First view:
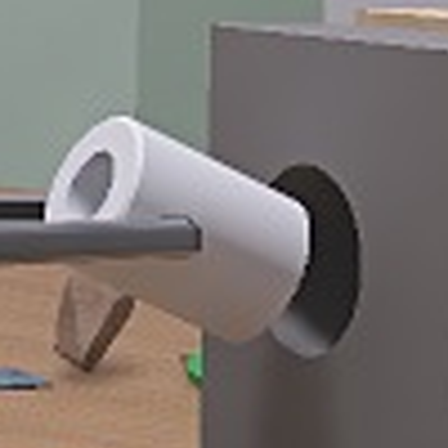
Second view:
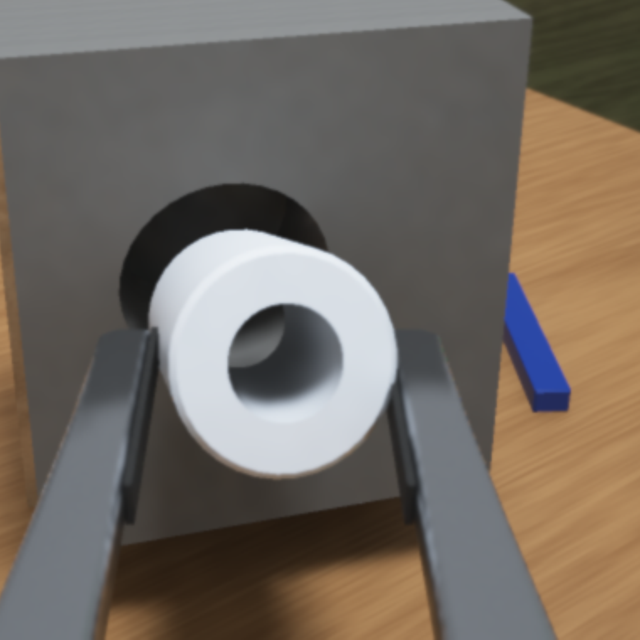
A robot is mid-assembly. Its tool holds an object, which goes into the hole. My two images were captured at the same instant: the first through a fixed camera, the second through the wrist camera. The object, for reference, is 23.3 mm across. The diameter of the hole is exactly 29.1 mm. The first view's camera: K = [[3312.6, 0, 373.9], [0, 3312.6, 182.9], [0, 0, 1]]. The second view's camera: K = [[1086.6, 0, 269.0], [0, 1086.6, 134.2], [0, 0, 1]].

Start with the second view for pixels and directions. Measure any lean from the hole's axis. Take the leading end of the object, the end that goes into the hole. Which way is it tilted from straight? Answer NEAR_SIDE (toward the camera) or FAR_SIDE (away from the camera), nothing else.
FAR_SIDE
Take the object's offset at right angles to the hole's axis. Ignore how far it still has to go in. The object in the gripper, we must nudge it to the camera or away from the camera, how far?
To the camera, 1.1 mm.
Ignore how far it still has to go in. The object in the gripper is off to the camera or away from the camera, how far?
Away from the camera, 1.1 mm.
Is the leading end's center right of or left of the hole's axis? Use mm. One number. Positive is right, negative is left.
-0.5
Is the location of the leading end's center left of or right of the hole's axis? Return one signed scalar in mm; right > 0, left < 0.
-0.5
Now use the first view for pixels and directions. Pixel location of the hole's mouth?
(305, 259)
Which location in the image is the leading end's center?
(259, 270)
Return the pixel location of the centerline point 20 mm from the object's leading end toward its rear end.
(154, 219)
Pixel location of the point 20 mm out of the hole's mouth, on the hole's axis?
(193, 265)
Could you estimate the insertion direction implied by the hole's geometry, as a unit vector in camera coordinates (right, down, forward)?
[0.81, -0.03, 0.59]
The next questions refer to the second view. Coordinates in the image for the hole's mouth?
(226, 281)
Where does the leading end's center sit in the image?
(239, 320)
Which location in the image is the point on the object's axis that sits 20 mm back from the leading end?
(266, 344)
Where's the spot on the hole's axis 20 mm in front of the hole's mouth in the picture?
(261, 364)
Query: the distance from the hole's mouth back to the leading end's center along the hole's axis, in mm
8.2
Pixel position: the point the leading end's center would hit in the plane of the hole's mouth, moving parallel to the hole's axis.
(226, 289)
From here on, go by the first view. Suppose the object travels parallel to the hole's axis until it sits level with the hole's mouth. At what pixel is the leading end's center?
(304, 267)
